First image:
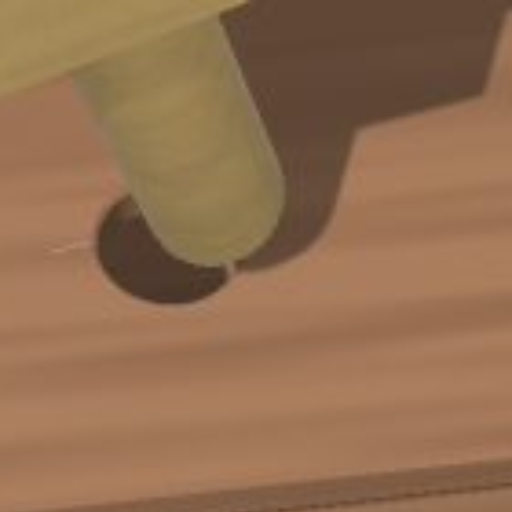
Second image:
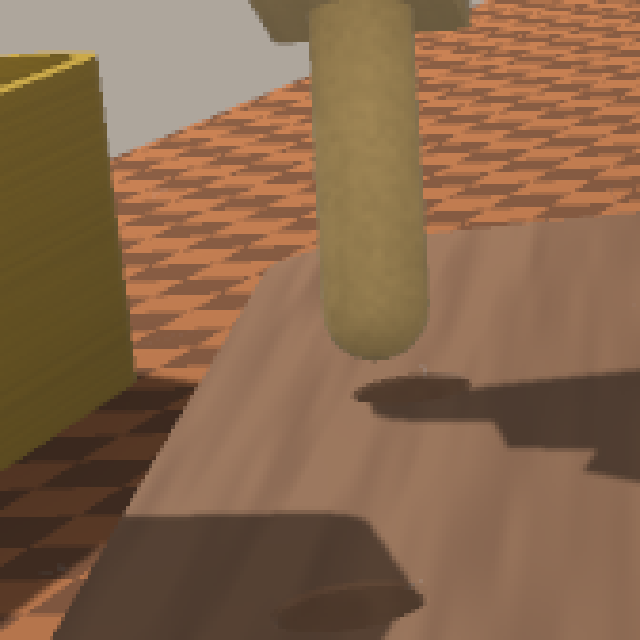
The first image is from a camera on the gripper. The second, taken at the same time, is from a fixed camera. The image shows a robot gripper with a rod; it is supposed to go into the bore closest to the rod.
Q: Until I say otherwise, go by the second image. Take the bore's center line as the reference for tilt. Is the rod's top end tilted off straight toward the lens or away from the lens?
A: Away from the lens, 22 degrees.
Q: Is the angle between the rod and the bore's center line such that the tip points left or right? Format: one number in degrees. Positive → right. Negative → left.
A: -3
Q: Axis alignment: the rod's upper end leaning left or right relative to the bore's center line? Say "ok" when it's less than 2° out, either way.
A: right
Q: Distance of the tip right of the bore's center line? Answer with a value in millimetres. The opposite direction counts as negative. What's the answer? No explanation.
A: -2.6
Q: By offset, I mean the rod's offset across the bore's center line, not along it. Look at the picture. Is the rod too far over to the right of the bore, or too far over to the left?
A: left
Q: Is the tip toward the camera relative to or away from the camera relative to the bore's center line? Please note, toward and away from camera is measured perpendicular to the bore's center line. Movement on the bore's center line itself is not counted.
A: toward
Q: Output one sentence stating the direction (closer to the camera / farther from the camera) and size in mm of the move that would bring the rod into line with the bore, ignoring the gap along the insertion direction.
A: Move it 3.0 mm farther from the camera.
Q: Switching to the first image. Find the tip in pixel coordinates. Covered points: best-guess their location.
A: (231, 231)
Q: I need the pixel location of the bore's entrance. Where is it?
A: (169, 240)
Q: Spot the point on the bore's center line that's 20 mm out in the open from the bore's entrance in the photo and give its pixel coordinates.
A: (204, 24)
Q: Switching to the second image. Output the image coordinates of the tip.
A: (378, 359)
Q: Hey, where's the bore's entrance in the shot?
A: (414, 387)
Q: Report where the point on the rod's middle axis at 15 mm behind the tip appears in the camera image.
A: (368, 175)
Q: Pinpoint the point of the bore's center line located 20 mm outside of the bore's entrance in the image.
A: (387, 145)
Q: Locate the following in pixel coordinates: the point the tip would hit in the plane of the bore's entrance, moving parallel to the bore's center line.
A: (383, 400)
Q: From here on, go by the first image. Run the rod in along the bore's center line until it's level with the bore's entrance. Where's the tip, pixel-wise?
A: (224, 263)
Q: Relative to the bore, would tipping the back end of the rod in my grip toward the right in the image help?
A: Yes
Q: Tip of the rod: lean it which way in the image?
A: Left
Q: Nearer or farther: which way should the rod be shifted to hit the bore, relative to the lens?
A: Farther
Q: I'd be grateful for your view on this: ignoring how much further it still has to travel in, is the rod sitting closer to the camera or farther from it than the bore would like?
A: closer
